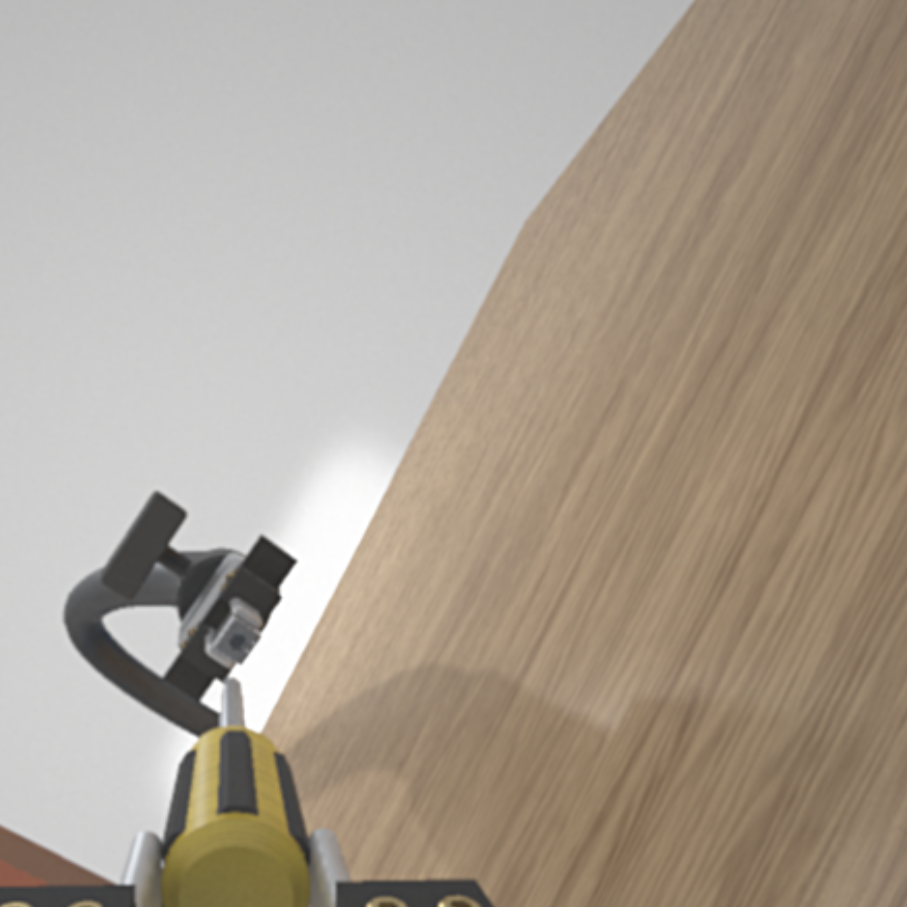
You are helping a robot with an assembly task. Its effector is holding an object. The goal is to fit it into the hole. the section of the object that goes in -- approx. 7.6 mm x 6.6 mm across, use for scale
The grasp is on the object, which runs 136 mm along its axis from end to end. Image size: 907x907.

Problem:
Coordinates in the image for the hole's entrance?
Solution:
(238, 642)

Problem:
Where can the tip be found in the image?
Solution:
(232, 685)

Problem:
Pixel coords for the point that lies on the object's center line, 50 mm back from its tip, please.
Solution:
(232, 728)

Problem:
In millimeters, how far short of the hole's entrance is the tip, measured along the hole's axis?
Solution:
Hard to tell from nearly end-on: about 37 to 66 mm. A side view would help.

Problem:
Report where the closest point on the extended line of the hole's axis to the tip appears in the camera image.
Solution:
(246, 671)

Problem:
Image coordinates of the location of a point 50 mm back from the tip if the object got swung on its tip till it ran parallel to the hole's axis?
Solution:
(241, 733)

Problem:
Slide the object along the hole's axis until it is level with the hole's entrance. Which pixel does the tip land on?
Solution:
(226, 654)

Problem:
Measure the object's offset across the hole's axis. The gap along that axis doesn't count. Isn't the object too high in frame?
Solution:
No

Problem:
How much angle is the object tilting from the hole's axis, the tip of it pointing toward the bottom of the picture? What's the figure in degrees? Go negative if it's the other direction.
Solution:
2

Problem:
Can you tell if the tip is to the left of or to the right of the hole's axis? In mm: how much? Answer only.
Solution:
Left, 5 mm

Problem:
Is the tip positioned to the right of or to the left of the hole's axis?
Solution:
Left

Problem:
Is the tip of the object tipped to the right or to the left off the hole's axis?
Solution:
Right
